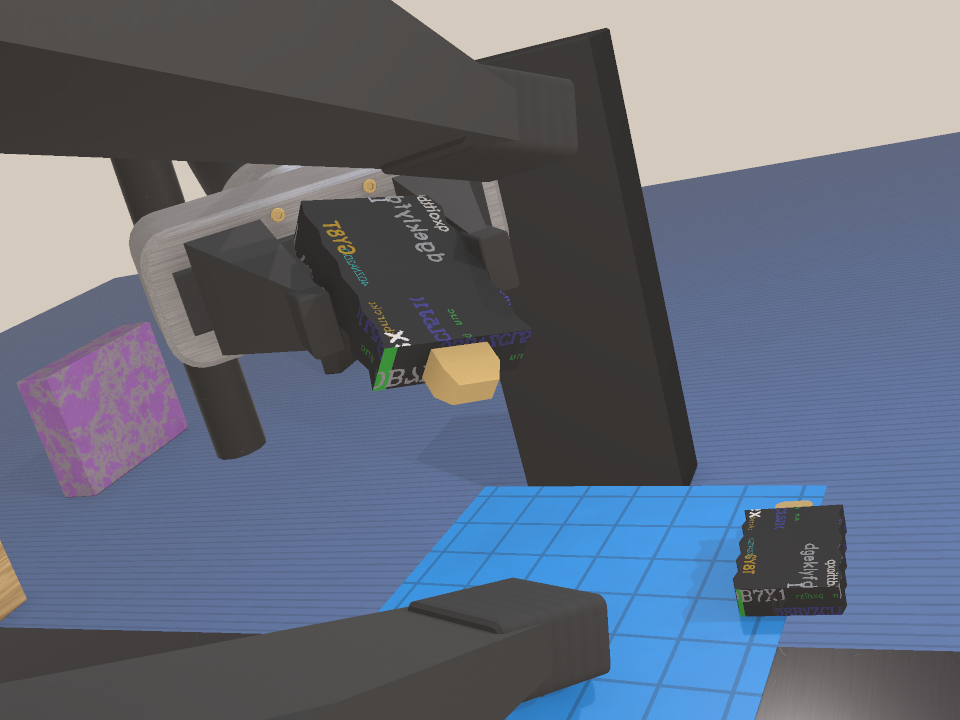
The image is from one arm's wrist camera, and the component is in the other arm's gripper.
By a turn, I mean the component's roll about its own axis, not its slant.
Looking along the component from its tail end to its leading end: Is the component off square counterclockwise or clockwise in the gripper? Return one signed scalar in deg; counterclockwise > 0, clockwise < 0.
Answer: +18
